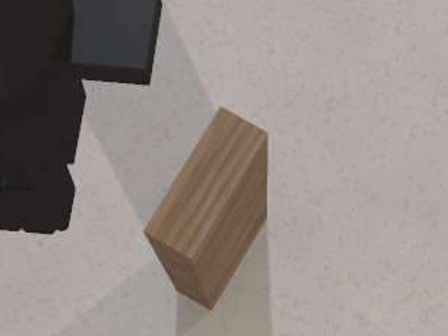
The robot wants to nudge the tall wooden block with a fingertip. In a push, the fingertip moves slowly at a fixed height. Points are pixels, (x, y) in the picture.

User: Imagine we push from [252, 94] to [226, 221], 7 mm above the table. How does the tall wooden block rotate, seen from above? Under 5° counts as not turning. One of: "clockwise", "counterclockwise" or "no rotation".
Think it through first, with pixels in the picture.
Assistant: In the picture, it goes mostly down.
The center of mass is at [215, 223]. Projected to the push's height, it's at [221, 250].
The push's line passes through the center of mass.
Pushing down, through the center of mass, slides it with almost no turn.
Answer: no rotation
